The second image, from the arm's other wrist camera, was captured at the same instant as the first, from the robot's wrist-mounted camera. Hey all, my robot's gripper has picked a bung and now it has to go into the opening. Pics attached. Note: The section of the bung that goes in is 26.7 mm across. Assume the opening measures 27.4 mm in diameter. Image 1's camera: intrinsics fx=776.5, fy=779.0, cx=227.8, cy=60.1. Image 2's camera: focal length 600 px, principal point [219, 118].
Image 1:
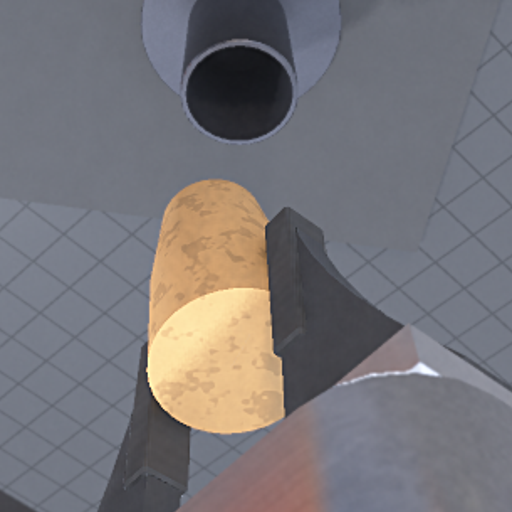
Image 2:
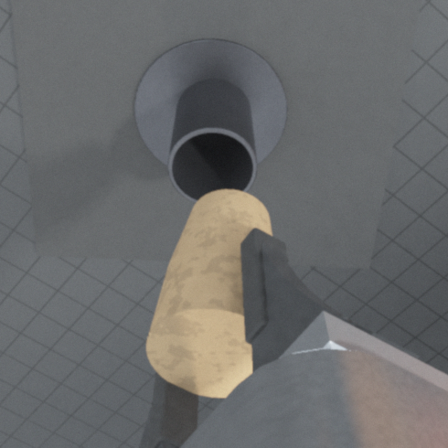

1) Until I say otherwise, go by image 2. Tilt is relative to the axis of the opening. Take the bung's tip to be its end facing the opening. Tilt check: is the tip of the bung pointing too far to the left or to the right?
right
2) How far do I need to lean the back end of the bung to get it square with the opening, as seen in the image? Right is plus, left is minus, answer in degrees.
6°
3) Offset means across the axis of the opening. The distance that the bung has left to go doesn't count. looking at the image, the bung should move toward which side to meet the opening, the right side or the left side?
the left side
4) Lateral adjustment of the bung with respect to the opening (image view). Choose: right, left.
Left
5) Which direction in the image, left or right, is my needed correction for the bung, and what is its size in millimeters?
Left, 5.2 mm
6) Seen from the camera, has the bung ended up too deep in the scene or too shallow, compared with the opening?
Too shallow
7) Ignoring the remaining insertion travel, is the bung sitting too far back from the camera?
No.
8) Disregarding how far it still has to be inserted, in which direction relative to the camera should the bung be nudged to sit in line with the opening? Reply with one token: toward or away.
away
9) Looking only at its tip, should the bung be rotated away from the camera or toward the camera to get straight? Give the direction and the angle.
Away from the camera, 6°
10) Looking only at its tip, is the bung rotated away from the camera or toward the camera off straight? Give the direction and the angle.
Toward the camera, 6°
